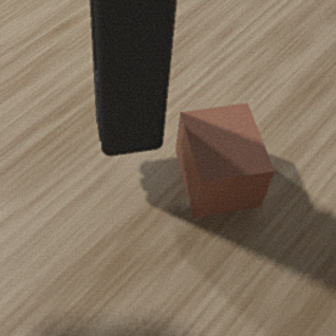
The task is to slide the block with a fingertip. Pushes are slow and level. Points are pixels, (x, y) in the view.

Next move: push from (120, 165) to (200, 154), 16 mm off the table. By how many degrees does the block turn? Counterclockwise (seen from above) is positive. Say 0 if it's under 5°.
0
